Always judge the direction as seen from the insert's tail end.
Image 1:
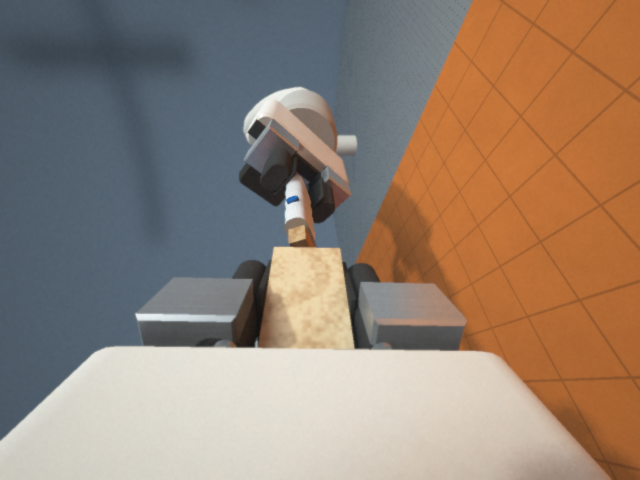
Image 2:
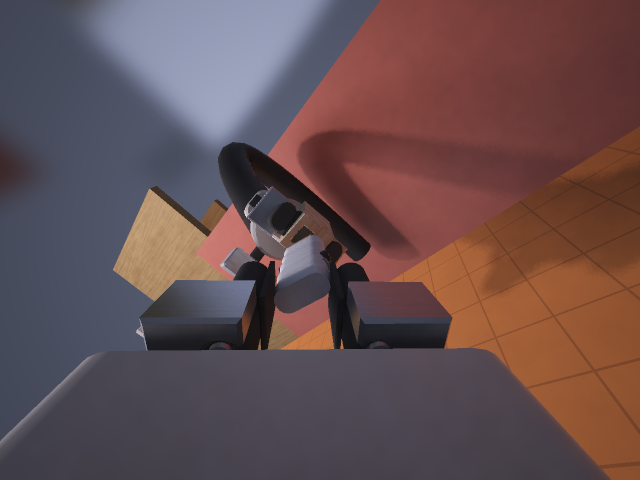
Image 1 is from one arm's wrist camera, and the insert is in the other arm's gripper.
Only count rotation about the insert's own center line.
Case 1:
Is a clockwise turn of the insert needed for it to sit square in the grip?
yes
